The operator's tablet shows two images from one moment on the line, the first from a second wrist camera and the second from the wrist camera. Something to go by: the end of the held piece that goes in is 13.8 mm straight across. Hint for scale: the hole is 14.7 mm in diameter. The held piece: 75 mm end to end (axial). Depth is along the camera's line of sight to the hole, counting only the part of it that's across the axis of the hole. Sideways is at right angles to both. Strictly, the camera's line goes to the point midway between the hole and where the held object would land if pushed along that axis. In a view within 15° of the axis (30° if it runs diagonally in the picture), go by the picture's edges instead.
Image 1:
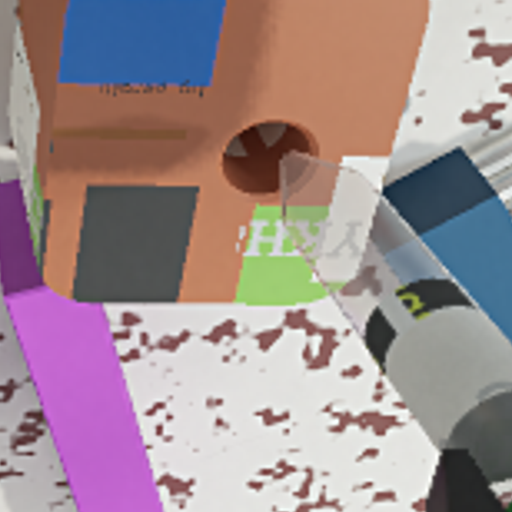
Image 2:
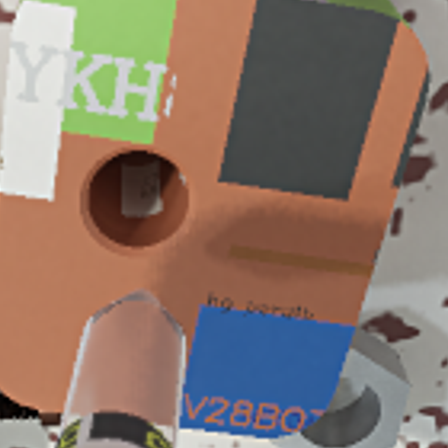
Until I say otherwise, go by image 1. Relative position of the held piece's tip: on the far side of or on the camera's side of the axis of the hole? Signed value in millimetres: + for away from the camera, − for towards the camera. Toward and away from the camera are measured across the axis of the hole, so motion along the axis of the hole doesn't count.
-8.4
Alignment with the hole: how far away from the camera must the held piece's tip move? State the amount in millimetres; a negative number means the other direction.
+8.4
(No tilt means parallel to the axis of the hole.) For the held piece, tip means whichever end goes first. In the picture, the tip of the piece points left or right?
left
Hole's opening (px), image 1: (268, 162)
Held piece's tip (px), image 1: (291, 161)
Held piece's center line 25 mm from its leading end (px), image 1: (371, 263)
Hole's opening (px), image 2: (138, 203)
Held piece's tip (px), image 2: (141, 299)
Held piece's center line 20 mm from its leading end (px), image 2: (128, 378)
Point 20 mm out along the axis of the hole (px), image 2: (140, 265)
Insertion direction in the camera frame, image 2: [-0.01, -0.60, 0.80]
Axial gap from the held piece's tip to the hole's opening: 12.1 mm
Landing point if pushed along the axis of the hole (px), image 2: (140, 261)
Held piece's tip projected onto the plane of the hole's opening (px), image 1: (267, 117)
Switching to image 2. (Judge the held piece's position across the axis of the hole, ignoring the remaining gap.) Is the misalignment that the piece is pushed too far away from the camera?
Yes
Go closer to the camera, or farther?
Closer.
